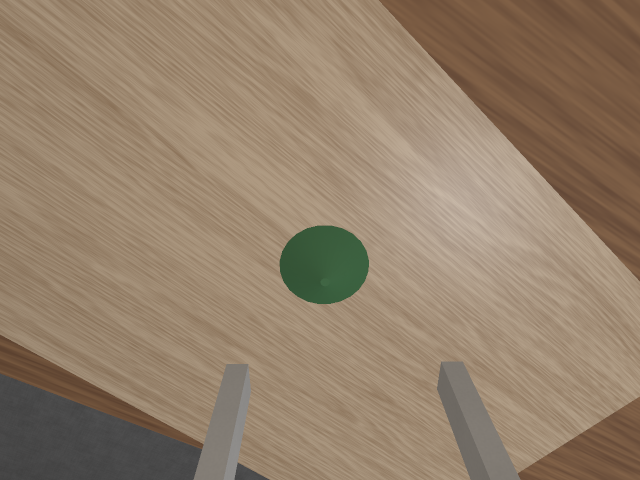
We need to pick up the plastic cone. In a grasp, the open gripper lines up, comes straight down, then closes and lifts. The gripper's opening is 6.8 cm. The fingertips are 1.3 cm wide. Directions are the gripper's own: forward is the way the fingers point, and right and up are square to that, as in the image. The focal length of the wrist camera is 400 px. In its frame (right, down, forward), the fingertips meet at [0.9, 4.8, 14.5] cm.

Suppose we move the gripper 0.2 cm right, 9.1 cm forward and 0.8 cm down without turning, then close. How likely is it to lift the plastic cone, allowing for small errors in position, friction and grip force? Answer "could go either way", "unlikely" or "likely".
unlikely

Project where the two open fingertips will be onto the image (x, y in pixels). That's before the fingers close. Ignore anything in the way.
[277, 270] and [395, 269]
